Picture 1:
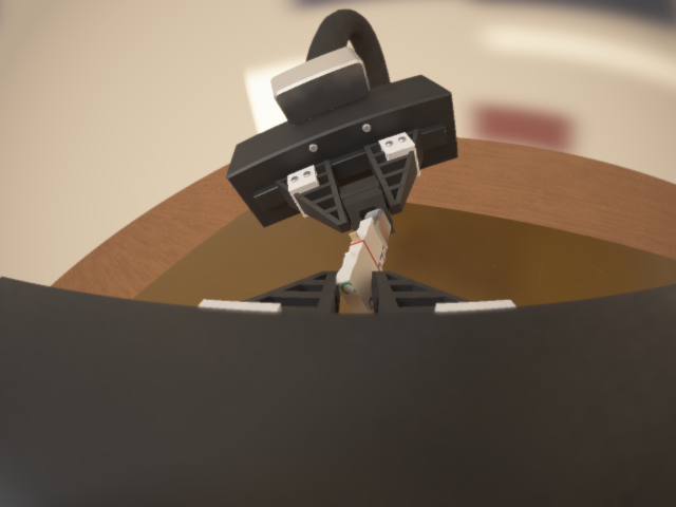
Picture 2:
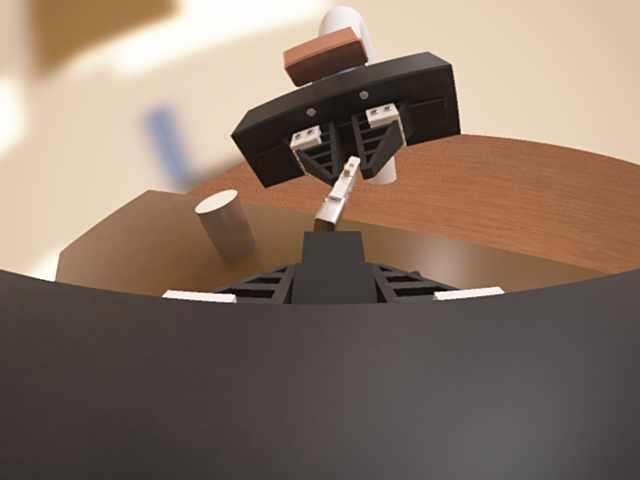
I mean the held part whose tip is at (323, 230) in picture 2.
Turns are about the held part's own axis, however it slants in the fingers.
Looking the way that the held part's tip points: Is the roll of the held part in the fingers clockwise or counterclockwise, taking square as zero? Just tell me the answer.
counterclockwise
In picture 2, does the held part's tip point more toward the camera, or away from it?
toward
